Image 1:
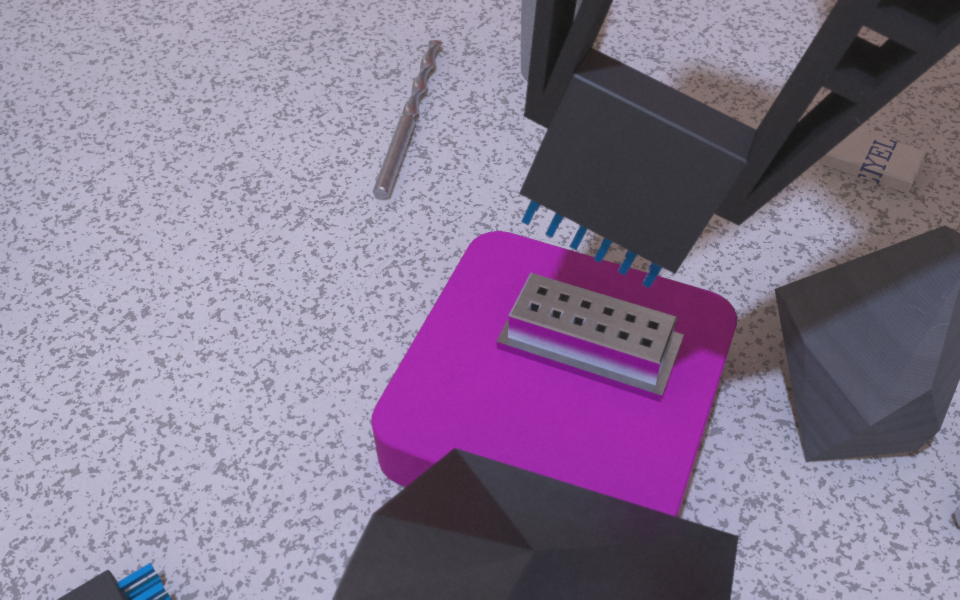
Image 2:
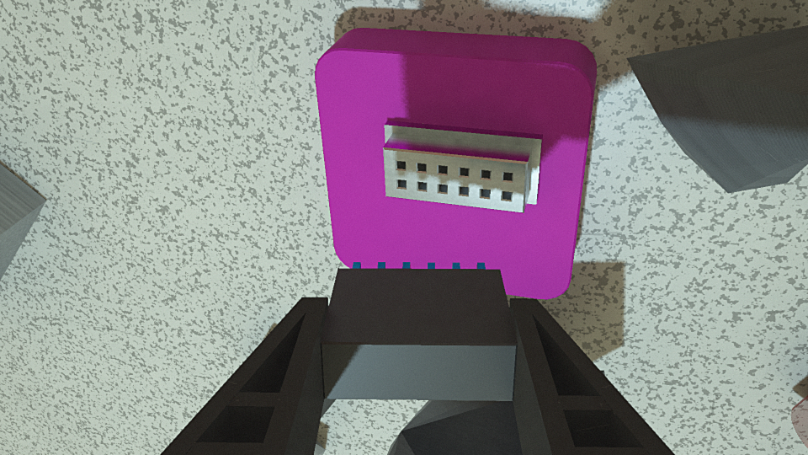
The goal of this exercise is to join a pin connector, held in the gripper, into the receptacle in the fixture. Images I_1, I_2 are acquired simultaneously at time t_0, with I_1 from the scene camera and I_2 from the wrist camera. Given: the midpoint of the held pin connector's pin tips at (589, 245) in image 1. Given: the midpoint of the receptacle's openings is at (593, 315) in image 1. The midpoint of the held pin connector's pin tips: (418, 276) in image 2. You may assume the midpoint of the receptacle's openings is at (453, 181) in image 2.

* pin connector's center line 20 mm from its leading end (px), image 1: (633, 164)
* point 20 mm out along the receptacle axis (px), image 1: (601, 252)
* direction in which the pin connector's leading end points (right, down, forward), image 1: [-0.29, 0.66, 0.69]
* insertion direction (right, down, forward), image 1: [0.01, 0.64, 0.77]
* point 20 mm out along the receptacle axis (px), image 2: (432, 227)
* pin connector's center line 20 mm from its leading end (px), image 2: (418, 328)
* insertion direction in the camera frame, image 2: [0.28, -0.54, 0.80]
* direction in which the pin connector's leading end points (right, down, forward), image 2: [0.02, -0.39, 0.92]
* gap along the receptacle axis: 28.4 mm
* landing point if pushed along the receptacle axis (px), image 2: (449, 205)
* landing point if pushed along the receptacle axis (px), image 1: (579, 337)
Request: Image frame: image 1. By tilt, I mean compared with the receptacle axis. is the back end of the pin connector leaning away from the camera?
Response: yes
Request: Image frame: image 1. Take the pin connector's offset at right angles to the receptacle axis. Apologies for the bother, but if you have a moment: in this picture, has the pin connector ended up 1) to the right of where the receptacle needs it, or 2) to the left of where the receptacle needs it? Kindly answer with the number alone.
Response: 2
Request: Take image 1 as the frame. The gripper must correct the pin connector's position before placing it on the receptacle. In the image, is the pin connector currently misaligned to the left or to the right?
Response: To the left
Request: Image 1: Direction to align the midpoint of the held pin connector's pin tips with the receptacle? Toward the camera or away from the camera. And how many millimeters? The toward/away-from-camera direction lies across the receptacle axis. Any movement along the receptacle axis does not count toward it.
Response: 6.4 mm away
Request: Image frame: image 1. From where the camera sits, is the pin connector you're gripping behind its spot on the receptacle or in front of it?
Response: In front
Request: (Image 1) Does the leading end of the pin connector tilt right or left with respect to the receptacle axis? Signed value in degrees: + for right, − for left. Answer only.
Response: -16.9
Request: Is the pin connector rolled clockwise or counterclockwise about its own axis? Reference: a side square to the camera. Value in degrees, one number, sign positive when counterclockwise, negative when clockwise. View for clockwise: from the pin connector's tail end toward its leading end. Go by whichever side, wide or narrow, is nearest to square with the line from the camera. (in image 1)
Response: 0.7
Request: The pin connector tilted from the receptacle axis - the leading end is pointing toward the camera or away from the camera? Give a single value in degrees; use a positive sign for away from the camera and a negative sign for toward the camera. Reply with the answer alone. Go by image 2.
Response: 15.2
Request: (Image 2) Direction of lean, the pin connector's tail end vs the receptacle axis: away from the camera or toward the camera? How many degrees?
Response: 15.2° toward
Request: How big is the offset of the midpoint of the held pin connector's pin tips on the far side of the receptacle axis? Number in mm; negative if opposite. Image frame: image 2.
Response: 6.7
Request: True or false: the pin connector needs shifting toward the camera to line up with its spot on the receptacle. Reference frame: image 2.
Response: True
